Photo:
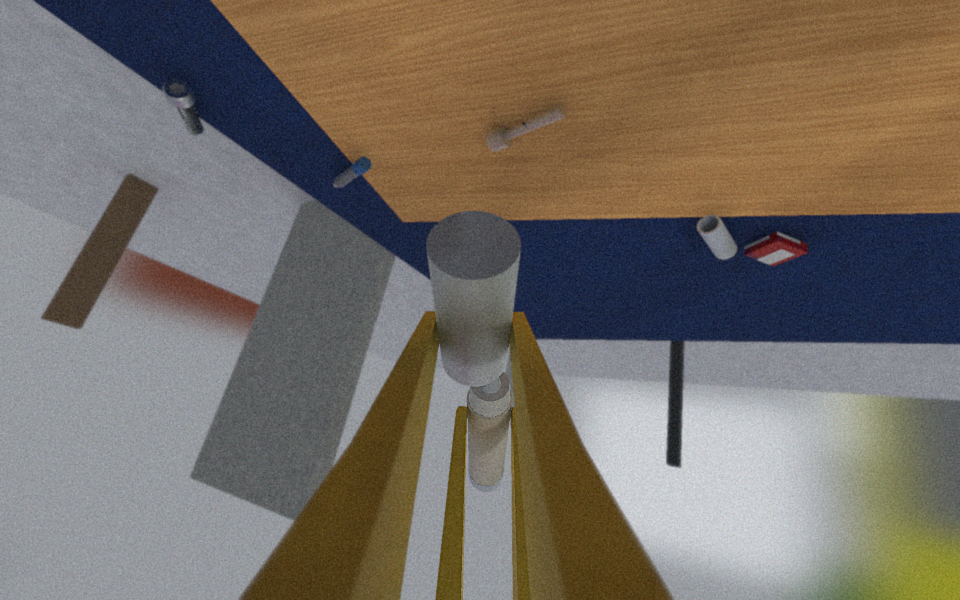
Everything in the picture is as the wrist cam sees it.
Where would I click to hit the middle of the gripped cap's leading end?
(474,356)
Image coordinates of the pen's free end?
(490,373)
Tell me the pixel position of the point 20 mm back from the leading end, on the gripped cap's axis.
(474,315)
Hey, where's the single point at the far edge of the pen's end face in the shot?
(490,368)
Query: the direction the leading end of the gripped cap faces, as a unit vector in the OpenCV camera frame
[-0.01, 0.59, 0.80]
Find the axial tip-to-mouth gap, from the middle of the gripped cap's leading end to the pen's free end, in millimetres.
7.7 mm
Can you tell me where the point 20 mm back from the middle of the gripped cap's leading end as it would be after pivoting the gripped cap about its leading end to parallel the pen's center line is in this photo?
(474,308)
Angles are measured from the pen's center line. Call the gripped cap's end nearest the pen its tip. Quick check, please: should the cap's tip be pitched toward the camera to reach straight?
Yes
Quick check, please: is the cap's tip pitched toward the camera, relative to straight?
No
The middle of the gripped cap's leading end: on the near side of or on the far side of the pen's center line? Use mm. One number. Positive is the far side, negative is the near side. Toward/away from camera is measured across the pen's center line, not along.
0.5
